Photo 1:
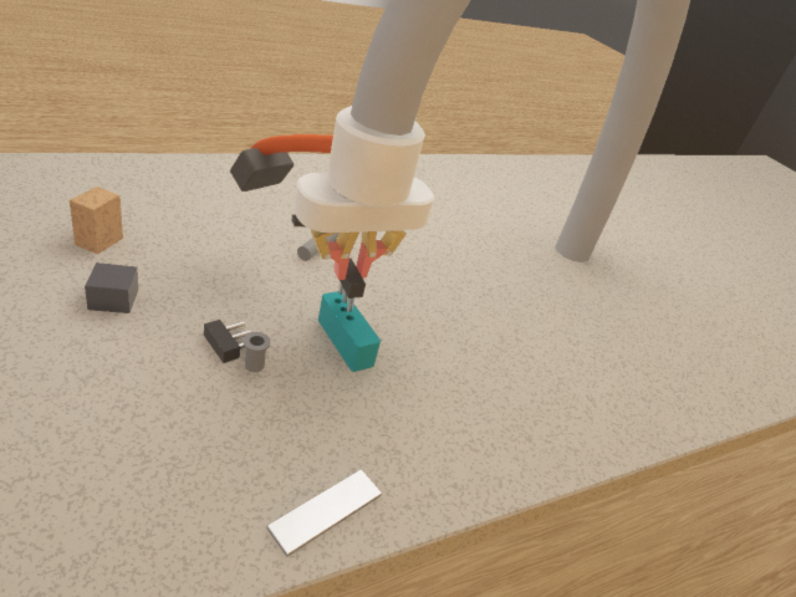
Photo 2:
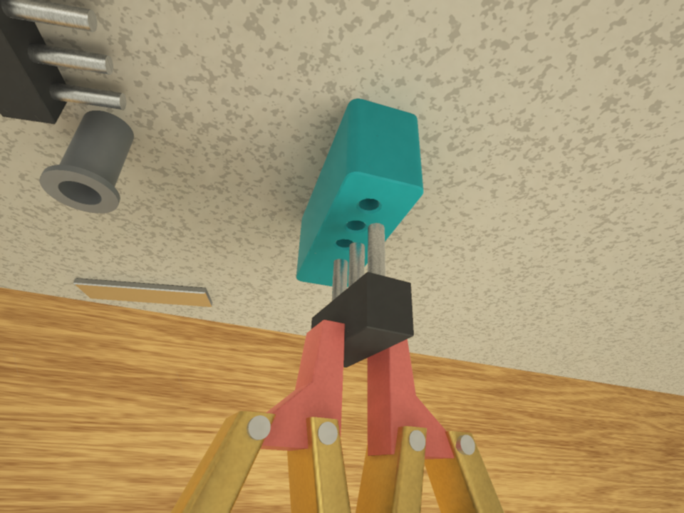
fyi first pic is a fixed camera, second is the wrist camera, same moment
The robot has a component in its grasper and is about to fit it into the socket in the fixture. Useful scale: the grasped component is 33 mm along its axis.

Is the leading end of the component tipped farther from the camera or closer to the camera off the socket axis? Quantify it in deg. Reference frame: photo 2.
0°
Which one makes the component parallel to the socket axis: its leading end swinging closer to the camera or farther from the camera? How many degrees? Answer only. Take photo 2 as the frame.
0°
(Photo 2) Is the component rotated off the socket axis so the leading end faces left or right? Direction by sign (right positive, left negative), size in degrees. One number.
0
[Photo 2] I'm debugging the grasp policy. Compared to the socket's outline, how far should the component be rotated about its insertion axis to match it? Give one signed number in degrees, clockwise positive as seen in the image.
-8°
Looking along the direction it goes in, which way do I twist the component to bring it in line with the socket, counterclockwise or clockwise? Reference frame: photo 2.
Twist it 8° counterclockwise.
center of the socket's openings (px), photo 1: (343, 309)
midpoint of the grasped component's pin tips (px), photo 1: (345, 301)
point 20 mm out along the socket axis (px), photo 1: (347, 291)
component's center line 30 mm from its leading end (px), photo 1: (350, 273)
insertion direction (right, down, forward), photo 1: [-0.21, 0.77, 0.60]
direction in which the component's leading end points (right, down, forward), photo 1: [-0.21, 0.78, 0.59]
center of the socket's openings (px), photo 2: (355, 227)
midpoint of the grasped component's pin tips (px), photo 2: (357, 246)
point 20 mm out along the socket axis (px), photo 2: (354, 282)
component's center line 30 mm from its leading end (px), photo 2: (355, 339)
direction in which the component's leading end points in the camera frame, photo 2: [0.03, -0.87, 0.49]
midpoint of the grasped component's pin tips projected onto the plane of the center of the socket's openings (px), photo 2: (357, 225)
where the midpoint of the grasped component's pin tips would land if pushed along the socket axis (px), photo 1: (343, 308)
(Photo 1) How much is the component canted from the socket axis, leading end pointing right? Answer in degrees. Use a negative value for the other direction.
0
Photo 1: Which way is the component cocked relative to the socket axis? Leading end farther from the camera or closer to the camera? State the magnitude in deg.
0°
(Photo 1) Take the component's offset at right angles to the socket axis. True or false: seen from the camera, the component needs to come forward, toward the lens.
True
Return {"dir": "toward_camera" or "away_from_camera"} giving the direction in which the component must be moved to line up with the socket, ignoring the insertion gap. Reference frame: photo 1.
{"dir": "toward_camera"}
